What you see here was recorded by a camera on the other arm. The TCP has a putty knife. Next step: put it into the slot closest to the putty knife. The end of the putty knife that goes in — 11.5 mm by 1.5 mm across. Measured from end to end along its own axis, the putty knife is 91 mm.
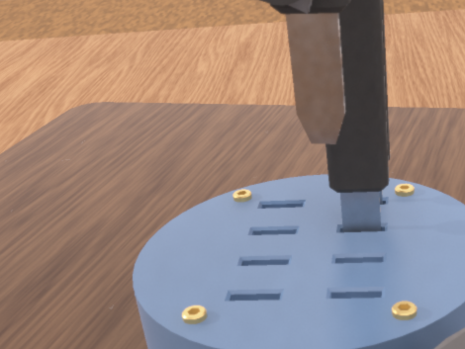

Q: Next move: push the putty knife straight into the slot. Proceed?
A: No. Tilt the putty knife's rear end 6 degrees away from the camera, pivoting on its lower end. Roll it 5 degrees counterclockwise, as seen from its rear end. Move the putty knife 5 mm right and 4 mm toward the camera. Then push it straight in.
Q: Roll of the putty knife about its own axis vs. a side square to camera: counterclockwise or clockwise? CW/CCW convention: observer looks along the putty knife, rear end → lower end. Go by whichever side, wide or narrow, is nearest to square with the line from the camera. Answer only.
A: Clockwise
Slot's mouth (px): (355, 292)
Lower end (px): (323, 143)
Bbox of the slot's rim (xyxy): [329, 288, 381, 297]
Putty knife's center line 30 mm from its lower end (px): (312, 20)
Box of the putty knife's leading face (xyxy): [311, 142, 336, 144]
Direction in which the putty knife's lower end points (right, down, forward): [0.07, 0.80, 0.59]
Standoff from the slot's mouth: 41 mm
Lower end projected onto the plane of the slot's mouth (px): (336, 286)
